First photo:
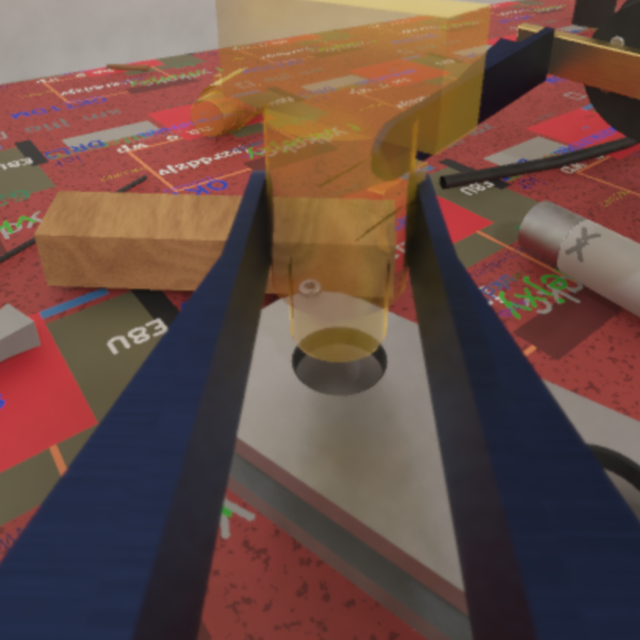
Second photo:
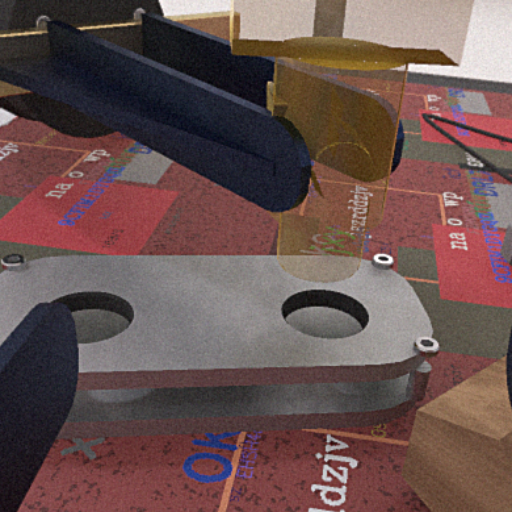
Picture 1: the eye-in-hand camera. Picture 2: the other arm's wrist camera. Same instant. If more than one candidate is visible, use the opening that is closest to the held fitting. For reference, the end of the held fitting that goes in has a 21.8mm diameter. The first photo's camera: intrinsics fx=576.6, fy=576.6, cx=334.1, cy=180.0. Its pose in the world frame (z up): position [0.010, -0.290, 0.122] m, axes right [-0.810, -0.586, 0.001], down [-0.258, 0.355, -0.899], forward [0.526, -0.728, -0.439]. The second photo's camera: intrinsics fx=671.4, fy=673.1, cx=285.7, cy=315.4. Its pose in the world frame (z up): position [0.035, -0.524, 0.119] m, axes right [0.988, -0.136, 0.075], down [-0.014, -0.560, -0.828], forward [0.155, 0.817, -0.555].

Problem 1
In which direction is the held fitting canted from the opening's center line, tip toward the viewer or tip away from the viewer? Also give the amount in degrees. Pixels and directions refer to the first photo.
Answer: 0.2° toward

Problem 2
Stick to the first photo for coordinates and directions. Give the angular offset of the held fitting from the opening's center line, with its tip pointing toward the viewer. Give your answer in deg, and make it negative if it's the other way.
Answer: 0.2

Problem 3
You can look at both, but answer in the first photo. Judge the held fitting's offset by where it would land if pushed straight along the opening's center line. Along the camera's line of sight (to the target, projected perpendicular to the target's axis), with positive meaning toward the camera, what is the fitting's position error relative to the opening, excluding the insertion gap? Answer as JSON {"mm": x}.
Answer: {"mm": 5}

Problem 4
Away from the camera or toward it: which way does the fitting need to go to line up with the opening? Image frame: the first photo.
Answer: away

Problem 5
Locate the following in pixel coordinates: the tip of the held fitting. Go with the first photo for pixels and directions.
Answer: (338, 329)

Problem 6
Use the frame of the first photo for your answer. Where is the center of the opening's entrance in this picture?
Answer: (339, 358)

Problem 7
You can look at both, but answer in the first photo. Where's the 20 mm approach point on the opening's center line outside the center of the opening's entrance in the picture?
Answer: (339, 292)

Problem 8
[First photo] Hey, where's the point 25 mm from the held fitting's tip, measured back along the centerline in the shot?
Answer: (339, 235)

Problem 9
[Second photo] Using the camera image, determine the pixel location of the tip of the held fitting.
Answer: (318, 261)

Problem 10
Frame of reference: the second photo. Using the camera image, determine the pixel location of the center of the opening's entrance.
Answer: (325, 312)

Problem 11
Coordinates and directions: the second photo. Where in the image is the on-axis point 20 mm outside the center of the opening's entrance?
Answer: (333, 246)

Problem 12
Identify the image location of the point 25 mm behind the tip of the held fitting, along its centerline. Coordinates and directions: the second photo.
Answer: (328, 170)

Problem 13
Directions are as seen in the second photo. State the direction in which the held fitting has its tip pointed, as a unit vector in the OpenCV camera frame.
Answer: [-0.07, 0.83, 0.56]

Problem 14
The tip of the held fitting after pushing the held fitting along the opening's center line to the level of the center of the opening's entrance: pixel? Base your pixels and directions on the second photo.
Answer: (313, 304)

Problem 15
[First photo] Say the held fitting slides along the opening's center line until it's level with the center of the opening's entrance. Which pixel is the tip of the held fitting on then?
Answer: (338, 373)

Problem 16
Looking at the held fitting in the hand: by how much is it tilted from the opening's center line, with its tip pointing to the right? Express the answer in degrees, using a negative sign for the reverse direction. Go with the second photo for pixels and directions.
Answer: 0.0
